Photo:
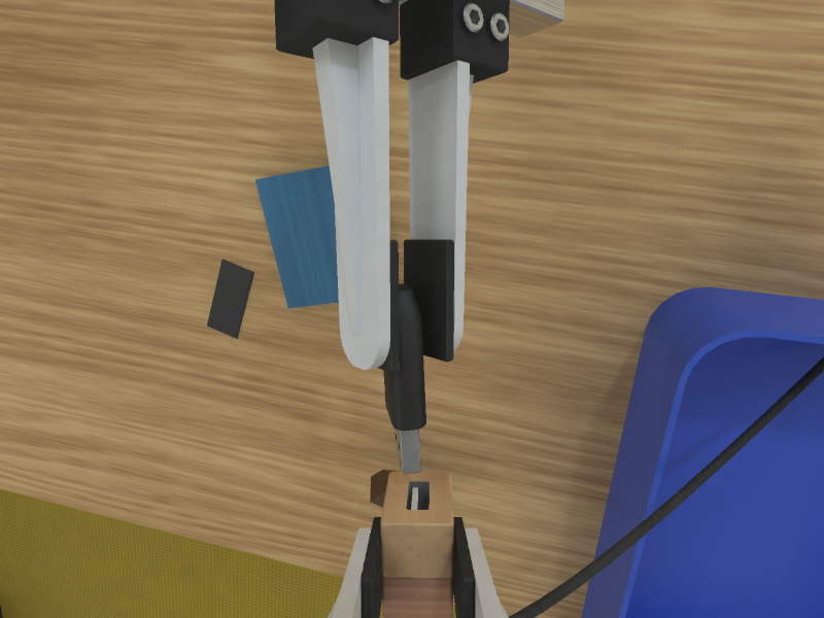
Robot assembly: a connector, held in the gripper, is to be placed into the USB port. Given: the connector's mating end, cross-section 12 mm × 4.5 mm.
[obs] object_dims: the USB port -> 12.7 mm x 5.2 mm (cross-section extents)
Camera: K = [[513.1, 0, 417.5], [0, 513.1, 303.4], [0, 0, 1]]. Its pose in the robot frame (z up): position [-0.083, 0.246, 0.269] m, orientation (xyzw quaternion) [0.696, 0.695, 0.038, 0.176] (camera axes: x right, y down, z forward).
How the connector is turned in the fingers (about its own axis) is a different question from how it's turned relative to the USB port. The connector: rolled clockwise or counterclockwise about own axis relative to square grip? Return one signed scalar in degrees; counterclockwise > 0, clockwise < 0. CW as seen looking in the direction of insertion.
-27.3

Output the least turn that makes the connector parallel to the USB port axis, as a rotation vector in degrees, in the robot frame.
[0, -1, -2]
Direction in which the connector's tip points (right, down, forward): [0.05, 0.98, 0.17]
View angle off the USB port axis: 59.9°

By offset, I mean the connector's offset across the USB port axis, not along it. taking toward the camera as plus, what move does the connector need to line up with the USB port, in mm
+3 mm

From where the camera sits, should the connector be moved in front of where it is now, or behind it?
in front

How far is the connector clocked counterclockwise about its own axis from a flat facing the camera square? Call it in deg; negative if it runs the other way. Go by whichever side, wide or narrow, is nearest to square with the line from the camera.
7.8

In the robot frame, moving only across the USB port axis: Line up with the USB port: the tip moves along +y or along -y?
+y
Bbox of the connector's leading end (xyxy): [395, 450, 421, 475]

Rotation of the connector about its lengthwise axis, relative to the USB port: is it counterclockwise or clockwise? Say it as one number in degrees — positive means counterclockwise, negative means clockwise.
12.3

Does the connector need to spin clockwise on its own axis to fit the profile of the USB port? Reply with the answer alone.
Yes
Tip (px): [407, 462]
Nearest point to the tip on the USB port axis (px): [418, 468]
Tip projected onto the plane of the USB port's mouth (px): [408, 487]

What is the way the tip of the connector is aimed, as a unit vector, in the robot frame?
[0.99, 0.04, 0.12]
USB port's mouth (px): [418, 494]
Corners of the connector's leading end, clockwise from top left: [395, 452], [412, 450], [421, 472], [402, 475]
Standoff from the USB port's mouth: 7 mm
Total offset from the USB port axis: 4 mm
